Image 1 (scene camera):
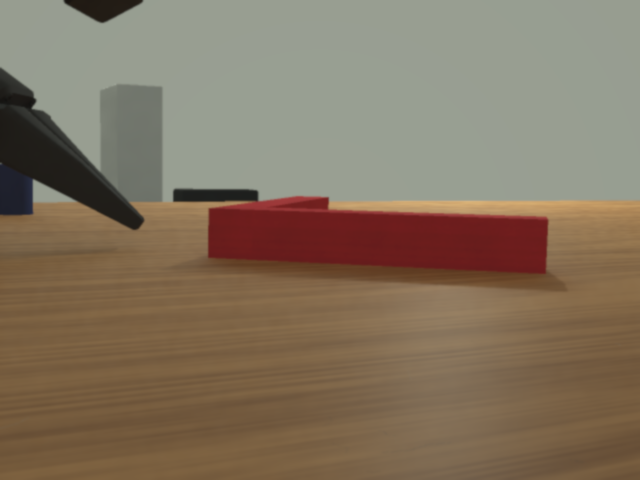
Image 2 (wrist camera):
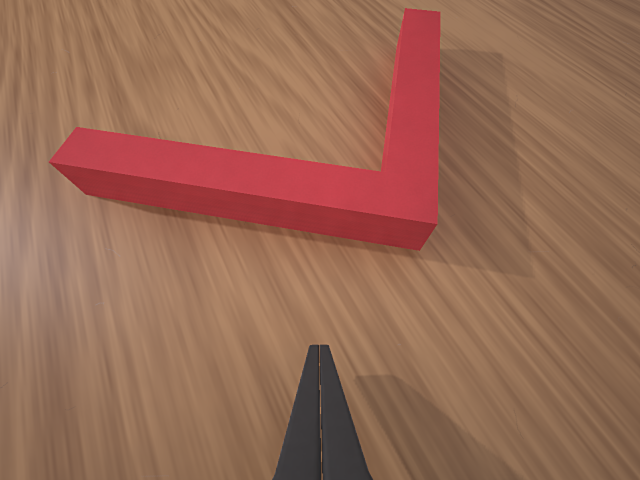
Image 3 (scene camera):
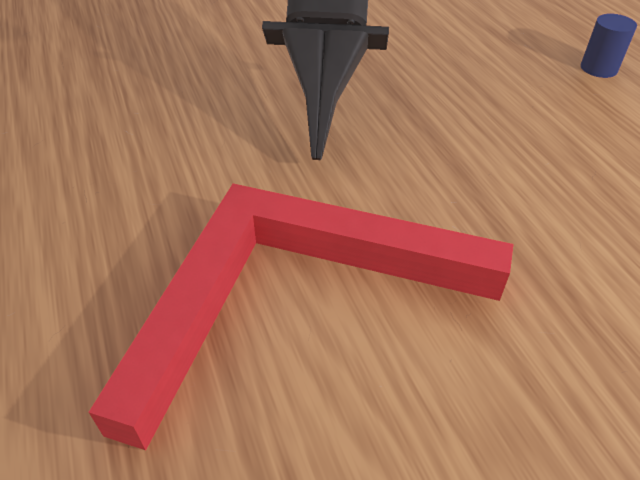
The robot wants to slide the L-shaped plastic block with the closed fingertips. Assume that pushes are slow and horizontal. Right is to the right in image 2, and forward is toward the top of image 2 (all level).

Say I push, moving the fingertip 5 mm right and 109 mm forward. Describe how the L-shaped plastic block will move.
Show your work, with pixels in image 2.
The push goes from (319, 350) to (329, 131).
In image 2, it goes mostly up.
The center of mass is at (327, 143).
The push's line passes through the center of mass.
Pushing up, through the center of mass, slides it with almost no turn.
Answer: It slides along with almost no turn.
